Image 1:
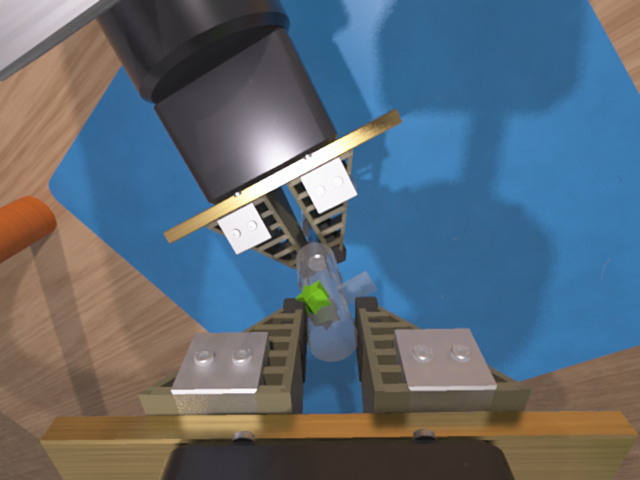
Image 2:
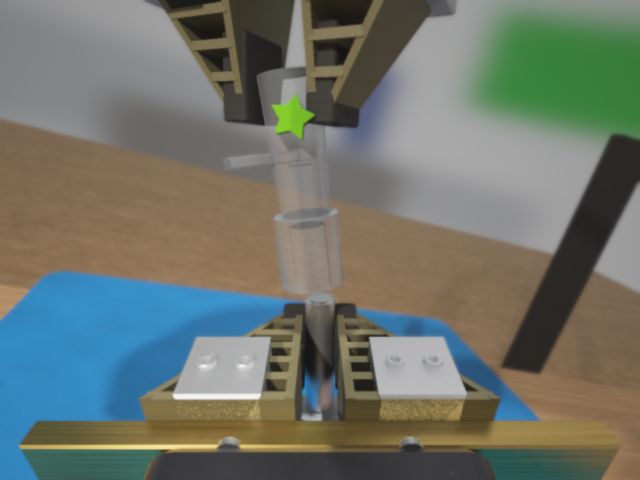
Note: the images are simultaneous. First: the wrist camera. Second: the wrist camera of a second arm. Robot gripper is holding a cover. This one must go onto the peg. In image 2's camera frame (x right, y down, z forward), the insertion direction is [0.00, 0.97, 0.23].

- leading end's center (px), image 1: (315, 260)
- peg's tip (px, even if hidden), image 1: (318, 264)
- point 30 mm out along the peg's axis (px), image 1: (320, 308)
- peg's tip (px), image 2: (319, 297)
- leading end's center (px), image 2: (313, 282)
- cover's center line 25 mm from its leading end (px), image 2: (302, 188)
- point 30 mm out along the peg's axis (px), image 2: (319, 190)
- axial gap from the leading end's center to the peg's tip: 6.4 mm
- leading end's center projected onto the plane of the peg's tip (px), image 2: (313, 305)
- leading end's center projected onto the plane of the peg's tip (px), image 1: (314, 252)
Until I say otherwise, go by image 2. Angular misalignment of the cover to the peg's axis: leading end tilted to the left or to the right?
right
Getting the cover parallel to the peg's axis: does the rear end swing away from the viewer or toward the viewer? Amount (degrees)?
2° away
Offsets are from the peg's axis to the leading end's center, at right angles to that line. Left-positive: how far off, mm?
1.7 mm
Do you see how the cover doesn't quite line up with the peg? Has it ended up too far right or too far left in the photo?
It's ended up too far left.
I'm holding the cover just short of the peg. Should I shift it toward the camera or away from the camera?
I should shift it away from the camera.
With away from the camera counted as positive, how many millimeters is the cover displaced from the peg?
-5.9 mm
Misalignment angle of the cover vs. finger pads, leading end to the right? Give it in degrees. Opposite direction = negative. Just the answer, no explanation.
+7
